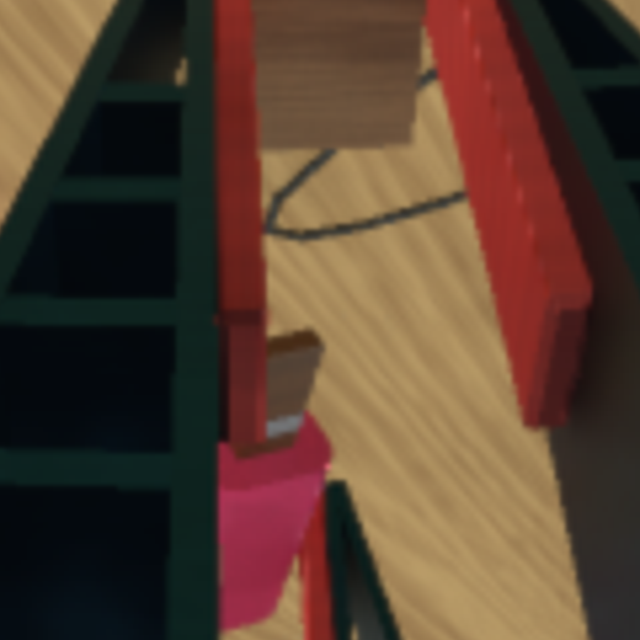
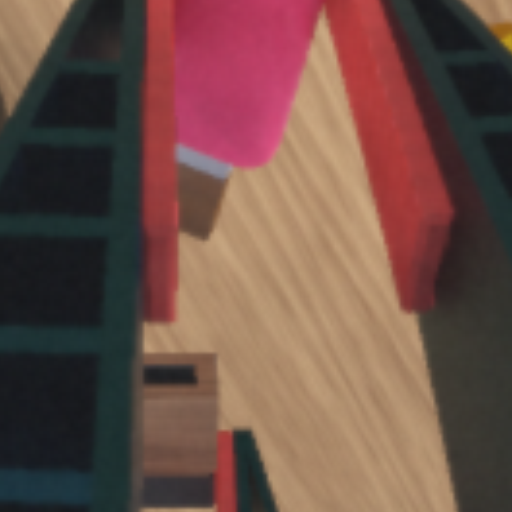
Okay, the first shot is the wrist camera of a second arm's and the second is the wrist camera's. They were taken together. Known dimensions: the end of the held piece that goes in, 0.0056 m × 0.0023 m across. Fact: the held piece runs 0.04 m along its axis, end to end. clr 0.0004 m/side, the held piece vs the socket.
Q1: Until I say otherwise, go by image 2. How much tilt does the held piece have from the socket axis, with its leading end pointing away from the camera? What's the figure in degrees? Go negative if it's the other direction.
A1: 6

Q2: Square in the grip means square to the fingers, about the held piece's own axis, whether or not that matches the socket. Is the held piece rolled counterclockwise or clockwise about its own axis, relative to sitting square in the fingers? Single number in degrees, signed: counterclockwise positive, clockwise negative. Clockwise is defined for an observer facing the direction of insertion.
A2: -24

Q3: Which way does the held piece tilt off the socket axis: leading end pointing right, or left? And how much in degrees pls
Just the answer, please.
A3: 10° left

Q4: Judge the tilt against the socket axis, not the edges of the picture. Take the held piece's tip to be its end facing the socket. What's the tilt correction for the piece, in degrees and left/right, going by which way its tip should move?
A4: 10° right

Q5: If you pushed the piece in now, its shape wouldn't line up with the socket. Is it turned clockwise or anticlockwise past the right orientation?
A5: It's turned clockwise past it.

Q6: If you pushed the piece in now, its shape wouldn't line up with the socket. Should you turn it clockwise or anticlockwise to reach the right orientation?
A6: Turn it anticlockwise.

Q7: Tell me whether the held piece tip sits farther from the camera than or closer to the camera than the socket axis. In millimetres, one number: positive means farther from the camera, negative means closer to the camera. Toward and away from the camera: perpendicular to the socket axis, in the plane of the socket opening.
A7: -1
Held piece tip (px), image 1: [292, 341]
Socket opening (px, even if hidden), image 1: [325, 113]
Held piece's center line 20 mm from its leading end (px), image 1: [248, 482]
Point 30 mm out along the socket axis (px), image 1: [310, 359]
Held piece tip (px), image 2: [186, 226]
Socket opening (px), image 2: [168, 375]
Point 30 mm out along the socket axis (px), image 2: [168, 185]
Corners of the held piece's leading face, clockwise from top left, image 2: [166, 210], [214, 230], [206, 242], [158, 222]
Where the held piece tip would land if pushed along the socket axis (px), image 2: [184, 383]
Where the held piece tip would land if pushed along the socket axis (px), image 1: [301, 127]

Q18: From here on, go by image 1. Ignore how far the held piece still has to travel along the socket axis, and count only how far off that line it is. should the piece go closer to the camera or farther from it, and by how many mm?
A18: farther from the camera, 2 mm
